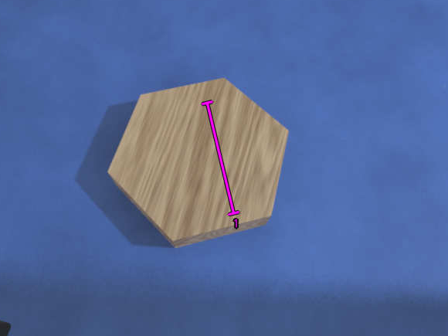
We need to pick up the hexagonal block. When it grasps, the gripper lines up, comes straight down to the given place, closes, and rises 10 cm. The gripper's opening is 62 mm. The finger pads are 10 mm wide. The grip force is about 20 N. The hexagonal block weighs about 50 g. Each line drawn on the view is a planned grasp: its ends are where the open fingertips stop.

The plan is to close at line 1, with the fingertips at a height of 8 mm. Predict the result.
A finger hits the hexagonal block on the way in.
